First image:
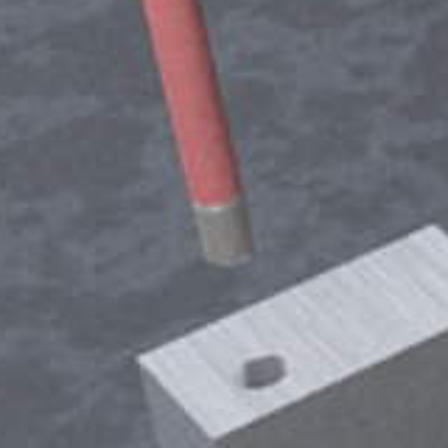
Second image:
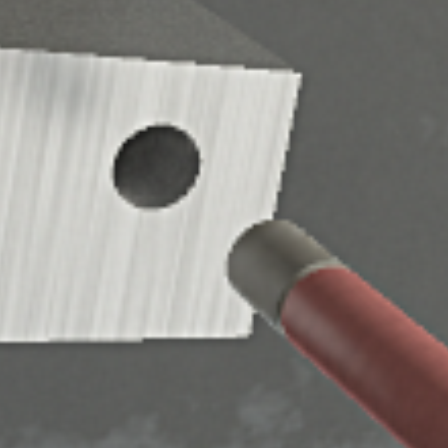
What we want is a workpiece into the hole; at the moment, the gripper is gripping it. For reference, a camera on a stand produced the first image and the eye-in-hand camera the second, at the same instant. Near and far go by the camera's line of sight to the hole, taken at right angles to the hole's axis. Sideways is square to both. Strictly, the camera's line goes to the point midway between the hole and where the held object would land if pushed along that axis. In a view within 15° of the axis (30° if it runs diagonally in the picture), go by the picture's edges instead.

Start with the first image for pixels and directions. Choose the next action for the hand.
It's lined up and straight, so slide it straight in.

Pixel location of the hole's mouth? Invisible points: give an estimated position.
(261, 372)

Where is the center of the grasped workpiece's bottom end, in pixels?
(232, 255)

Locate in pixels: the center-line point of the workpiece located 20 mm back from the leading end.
(206, 148)

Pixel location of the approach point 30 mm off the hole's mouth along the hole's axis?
(225, 217)

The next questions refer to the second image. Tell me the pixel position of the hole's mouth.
(157, 167)

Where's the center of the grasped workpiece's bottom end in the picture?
(263, 256)

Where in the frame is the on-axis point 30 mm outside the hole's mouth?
(294, 286)

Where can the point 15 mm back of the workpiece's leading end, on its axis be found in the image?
(341, 324)

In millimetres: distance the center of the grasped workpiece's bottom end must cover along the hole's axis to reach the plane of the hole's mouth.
23.1 mm

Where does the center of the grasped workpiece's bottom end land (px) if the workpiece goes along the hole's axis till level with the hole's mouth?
(160, 167)

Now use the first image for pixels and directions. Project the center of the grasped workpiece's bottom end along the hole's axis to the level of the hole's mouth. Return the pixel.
(259, 373)
